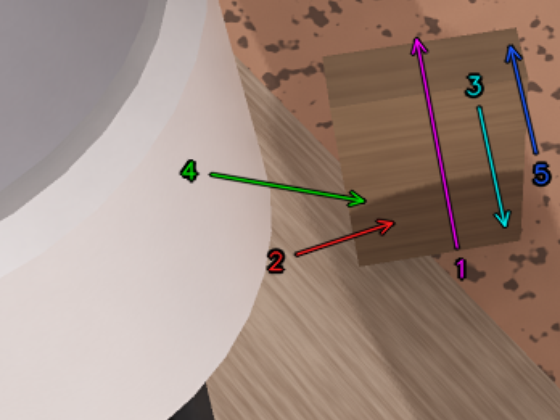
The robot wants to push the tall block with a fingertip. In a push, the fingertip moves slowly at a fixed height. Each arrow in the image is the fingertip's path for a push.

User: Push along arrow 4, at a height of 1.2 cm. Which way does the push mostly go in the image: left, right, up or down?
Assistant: right

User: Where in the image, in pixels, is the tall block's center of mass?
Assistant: (430, 157)

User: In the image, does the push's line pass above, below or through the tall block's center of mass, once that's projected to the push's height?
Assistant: Through it

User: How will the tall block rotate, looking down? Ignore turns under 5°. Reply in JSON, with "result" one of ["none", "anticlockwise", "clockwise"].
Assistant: {"result": "none"}
